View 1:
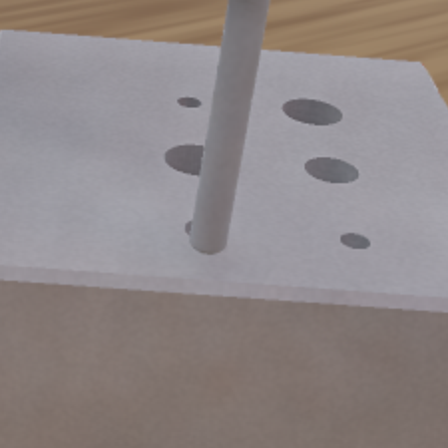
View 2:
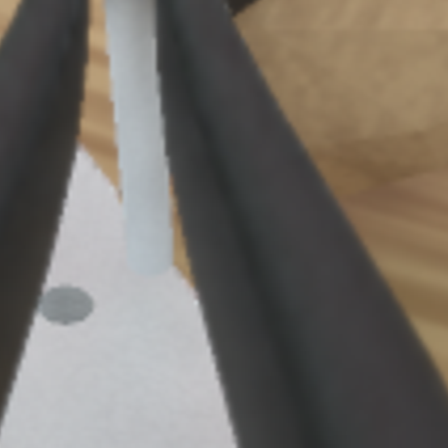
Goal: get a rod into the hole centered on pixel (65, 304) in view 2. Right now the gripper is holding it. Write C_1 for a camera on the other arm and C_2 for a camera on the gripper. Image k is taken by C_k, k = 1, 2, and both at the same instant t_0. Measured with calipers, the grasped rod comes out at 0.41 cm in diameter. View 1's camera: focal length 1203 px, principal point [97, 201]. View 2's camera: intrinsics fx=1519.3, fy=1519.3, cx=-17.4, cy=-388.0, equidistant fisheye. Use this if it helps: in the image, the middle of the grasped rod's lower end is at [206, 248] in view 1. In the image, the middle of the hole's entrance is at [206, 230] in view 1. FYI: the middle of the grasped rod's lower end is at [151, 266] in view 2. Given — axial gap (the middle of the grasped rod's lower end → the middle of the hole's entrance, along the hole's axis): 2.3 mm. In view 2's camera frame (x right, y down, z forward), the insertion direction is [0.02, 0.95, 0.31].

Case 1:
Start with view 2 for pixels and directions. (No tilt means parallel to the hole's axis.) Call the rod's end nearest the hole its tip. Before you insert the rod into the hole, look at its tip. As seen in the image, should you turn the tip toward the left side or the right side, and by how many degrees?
The left side, 5.7 degrees

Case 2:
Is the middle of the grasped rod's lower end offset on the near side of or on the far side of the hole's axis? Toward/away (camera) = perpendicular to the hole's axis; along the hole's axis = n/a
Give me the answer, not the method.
far side

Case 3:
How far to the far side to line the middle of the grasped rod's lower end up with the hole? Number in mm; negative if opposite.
-3.0

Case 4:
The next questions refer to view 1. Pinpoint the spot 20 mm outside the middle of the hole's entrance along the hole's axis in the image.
[228, 71]

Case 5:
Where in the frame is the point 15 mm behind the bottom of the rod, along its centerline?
[228, 120]

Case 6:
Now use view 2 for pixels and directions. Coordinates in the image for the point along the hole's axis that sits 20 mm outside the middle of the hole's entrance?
[68, 129]

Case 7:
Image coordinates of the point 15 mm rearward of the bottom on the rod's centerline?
[141, 136]

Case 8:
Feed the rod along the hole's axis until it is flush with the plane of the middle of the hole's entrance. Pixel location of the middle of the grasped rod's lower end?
[150, 284]

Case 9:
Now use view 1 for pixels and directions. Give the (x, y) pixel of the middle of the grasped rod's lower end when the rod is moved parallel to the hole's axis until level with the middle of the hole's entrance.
[204, 266]

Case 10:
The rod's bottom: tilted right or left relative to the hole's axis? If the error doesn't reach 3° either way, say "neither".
neither
